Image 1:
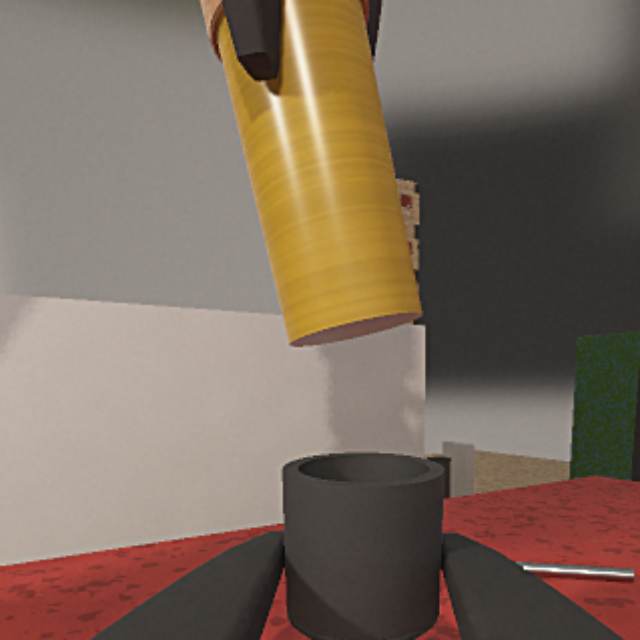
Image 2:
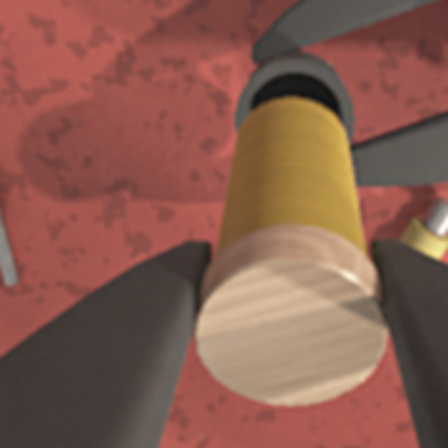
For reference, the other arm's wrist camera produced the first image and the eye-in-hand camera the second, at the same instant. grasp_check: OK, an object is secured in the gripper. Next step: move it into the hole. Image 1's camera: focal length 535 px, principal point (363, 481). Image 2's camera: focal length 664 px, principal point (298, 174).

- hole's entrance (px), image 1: (363, 467)
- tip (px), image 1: (355, 330)
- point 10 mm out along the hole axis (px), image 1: (363, 422)
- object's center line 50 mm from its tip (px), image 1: (300, 76)
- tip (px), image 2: (291, 151)
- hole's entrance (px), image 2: (294, 121)
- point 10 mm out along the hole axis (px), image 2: (294, 127)
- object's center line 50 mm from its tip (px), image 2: (290, 271)
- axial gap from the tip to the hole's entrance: 2.94 cm
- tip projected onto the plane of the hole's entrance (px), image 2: (291, 128)
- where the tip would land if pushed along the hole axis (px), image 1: (355, 465)

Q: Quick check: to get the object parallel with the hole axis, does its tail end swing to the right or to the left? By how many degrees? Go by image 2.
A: 0°

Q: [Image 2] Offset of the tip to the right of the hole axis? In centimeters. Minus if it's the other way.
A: -0.09

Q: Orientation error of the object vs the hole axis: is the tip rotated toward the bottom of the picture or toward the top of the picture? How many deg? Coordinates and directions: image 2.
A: up, 13°

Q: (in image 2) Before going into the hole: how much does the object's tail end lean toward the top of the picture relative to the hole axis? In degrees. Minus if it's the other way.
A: -13

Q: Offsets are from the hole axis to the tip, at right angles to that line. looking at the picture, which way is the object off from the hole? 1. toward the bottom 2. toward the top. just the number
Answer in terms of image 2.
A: 1

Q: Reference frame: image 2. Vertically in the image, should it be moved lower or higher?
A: Higher
